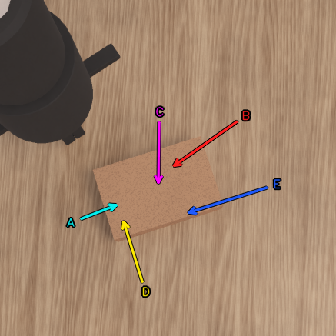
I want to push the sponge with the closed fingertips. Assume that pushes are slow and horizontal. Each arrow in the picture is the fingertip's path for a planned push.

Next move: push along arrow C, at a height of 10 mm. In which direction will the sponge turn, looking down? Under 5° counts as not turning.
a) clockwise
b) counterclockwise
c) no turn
c
